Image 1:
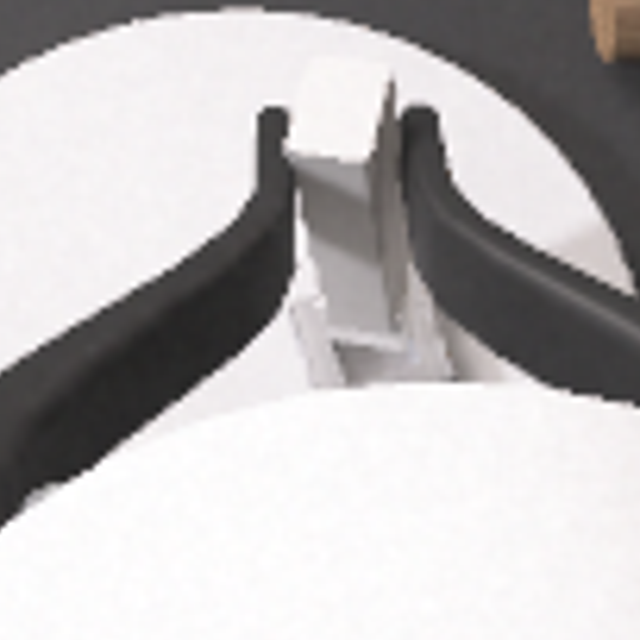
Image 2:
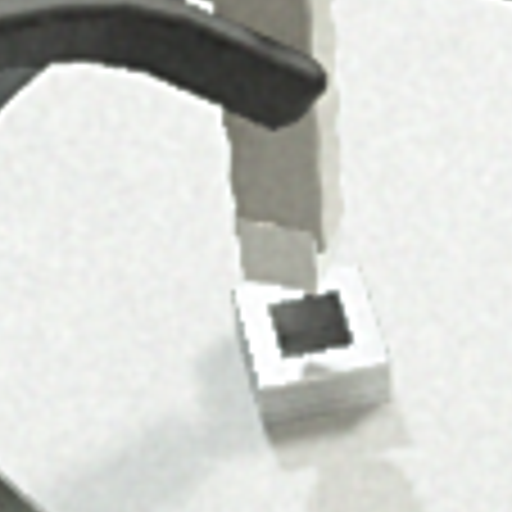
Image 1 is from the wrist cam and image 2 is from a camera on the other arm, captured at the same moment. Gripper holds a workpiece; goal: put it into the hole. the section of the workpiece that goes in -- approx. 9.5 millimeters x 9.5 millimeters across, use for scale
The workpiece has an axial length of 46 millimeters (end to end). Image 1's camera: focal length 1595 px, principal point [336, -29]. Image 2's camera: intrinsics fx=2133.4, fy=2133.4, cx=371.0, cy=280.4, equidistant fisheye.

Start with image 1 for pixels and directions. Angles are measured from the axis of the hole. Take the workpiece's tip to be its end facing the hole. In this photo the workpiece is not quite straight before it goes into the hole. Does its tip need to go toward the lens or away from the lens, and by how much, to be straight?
Toward the lens, 2°
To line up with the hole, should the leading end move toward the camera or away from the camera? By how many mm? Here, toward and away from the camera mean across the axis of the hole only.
Away, 2 mm
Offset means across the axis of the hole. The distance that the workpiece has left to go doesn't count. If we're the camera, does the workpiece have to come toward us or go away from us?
away from us
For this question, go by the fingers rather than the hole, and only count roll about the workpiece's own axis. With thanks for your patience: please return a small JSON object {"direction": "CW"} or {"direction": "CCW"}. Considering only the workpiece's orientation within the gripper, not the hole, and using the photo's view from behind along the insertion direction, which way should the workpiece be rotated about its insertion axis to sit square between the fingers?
{"direction": "CCW"}
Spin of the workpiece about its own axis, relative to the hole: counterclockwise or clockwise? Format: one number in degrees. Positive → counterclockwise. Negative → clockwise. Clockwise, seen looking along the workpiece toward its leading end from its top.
-31
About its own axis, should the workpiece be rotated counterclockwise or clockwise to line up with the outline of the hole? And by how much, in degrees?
Counterclockwise, 31 degrees
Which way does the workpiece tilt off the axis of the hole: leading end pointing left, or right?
Right
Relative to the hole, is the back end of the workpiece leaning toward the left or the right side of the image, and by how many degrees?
Toward the left side, 4 degrees
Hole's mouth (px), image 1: [371, 339]
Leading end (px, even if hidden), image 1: [374, 309]
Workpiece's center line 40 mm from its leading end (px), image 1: [344, 139]
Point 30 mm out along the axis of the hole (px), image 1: [369, 223]
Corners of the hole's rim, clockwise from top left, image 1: [322, 317], [394, 294], [421, 362], [347, 386]
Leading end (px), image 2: [292, 262]
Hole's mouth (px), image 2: [310, 324]
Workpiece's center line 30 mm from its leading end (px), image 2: [278, 72]
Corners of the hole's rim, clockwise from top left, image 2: [264, 302], [338, 288], [357, 346], [281, 361]
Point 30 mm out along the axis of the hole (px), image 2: [303, 158]
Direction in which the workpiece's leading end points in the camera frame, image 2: [0.03, 0.70, 0.71]
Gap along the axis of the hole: 12 mm
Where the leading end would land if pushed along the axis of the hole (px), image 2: [296, 326]
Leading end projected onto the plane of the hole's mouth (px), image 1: [375, 352]
